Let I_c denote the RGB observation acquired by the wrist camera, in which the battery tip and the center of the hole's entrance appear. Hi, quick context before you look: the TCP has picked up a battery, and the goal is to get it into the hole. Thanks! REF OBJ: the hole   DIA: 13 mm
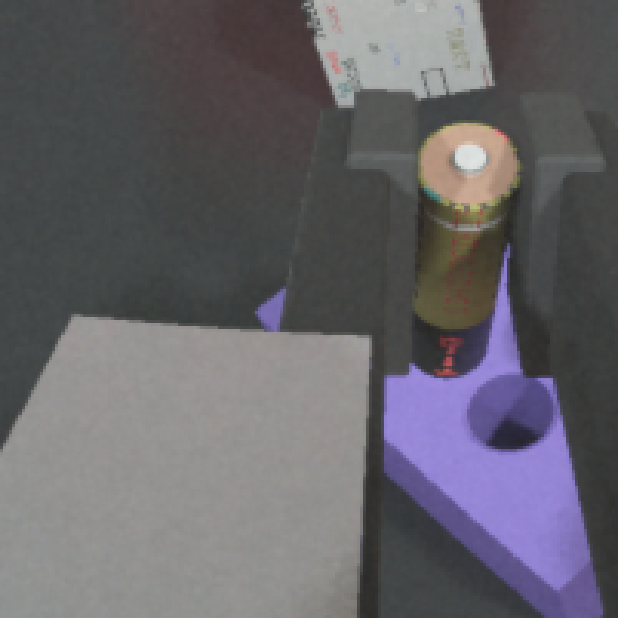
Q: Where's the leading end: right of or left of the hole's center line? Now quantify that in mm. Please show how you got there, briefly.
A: Leading end at x=446, y=343, hole at x=510, y=409
Gap along the axis ≈ 34.2 mm
Pushed straight in, it lands at x=480, y=438
Its miss has a component of 37.0 px left
Scale that way ≈ 6.81 px/mm
Offset = 37.0 / 6.81 = 5.4 mm
Final answer: 5.4 mm left

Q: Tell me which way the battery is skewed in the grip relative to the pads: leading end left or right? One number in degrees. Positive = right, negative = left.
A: 0

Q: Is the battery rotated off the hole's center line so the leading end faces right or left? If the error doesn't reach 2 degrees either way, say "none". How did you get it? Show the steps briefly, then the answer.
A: Leading end at x=446, y=343
30 mm back along its center line: x=460, y=231
If it were straight, that would be at x=404, y=227
The difference has a component of 52.2 px right
At about 9.3 px/mm, that's 52.2 / 9.3 = 5.6 mm
Its rear end leans asin(5.6 / 30) = 11° that way, so its leading end points left
Final answer: Left

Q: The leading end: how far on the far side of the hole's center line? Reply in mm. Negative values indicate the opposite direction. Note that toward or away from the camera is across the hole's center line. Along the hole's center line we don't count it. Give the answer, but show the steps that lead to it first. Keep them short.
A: Leading end at x=446, y=343, hole at x=510, y=409
Gap along the axis ≈ 34.2 mm
Pushed straight in, it lands at x=480, y=438
Its miss has a component of 18.5 px towards the camera
Scale that way ≈ 5.95 px/mm
Offset = 18.5 / 5.95 = 3.1 mm
Final answer: -3.1

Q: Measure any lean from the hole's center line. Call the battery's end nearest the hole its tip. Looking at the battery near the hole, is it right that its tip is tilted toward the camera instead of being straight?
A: No

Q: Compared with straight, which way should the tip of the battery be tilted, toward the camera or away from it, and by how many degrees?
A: Toward the camera, 4°
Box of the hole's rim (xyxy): [466, 371, 553, 448]
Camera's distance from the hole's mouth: 20.4 cm
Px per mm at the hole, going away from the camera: 5.9
